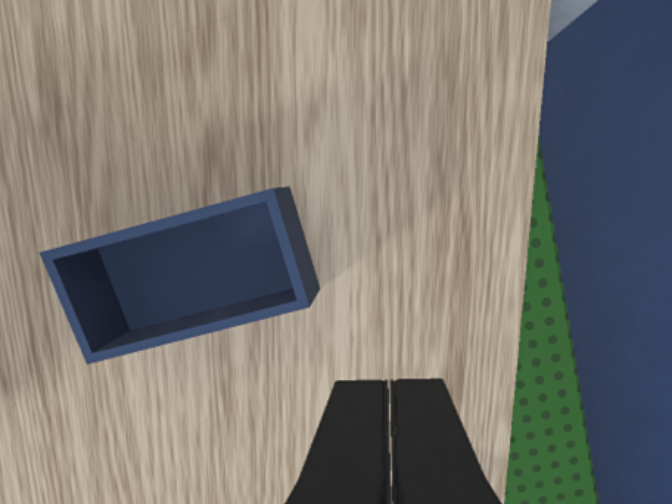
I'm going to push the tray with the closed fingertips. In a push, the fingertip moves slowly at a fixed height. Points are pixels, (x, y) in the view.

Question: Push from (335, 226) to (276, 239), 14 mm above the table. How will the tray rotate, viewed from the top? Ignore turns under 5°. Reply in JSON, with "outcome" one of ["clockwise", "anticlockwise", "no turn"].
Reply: {"outcome": "no turn"}
